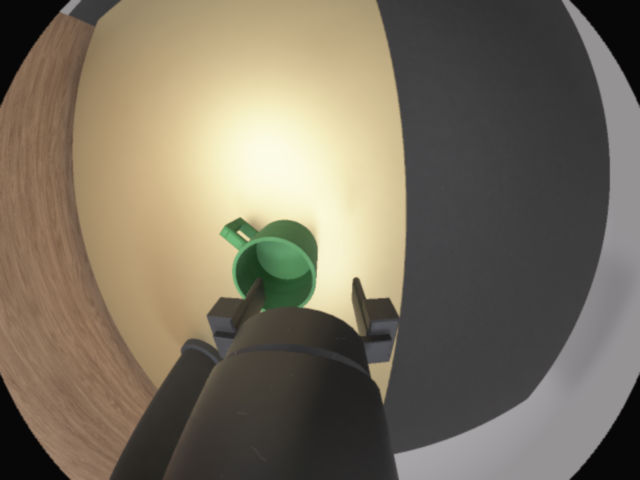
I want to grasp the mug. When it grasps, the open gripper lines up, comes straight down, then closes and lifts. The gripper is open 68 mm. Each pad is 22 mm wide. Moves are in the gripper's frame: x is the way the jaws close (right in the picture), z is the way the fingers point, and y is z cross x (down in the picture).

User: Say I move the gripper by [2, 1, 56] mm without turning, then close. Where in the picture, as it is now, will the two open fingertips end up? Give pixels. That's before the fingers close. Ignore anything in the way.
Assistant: [280, 263] and [347, 262]

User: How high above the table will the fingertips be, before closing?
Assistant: 51 mm

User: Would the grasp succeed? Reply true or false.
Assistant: true
